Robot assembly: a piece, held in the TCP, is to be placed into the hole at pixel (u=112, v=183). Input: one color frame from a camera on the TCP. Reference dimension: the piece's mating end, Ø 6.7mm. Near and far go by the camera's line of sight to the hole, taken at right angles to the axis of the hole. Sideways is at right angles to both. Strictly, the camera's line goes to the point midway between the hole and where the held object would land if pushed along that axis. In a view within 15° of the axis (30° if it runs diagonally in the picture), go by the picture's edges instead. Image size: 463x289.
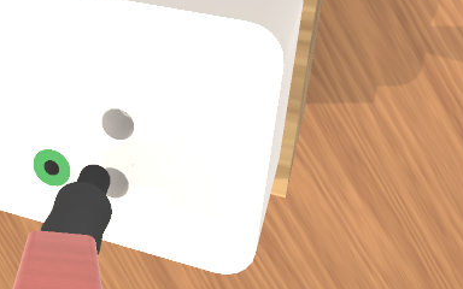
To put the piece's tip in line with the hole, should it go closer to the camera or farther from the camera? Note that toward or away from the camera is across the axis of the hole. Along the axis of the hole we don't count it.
Farther

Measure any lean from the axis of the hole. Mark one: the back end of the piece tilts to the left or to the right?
right

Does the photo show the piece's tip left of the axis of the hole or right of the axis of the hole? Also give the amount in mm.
3.7 mm left

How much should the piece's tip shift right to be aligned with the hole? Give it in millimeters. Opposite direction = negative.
+3.7

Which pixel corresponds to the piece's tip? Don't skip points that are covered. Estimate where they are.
(95, 177)

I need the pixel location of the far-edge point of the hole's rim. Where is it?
(104, 195)

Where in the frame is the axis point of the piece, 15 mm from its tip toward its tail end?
(79, 216)

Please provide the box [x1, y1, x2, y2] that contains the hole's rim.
[96, 168, 128, 198]

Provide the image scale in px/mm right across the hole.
4.6

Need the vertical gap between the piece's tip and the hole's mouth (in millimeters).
7.1

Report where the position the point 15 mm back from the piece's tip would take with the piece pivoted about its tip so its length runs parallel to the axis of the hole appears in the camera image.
(70, 214)

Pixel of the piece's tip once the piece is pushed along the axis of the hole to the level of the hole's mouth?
(105, 162)

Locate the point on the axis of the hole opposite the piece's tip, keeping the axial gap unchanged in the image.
(102, 199)
